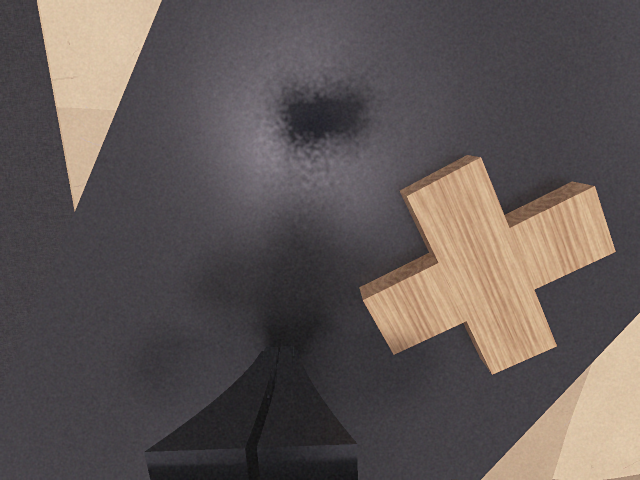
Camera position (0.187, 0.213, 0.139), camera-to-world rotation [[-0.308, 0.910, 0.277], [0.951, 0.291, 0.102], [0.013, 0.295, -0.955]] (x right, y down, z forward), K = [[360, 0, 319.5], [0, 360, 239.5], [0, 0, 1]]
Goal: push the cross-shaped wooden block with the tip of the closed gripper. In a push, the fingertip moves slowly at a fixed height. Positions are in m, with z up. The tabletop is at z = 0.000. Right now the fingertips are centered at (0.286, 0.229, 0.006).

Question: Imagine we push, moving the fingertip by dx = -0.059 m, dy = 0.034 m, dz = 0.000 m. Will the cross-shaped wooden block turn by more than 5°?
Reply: Yes
